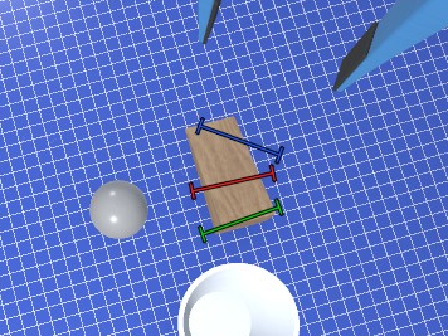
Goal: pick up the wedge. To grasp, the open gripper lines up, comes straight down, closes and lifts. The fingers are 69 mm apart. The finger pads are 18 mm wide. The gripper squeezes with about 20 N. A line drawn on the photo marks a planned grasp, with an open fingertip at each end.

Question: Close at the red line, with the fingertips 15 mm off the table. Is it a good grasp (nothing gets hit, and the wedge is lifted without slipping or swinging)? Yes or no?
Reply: Yes
